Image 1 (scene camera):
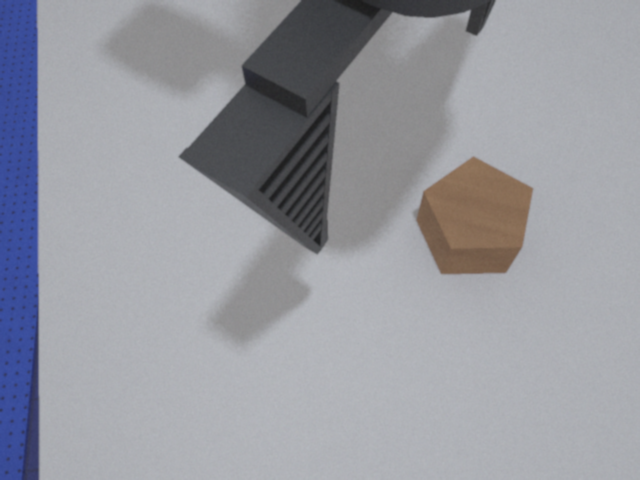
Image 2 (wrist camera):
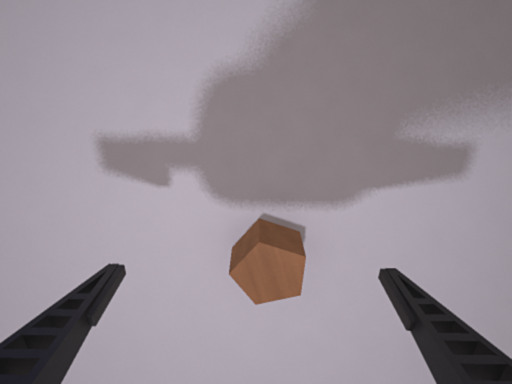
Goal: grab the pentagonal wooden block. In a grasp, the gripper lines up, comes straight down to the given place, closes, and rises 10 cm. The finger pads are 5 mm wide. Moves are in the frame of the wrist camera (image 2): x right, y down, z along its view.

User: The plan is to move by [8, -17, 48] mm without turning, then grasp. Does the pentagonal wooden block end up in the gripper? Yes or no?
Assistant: No
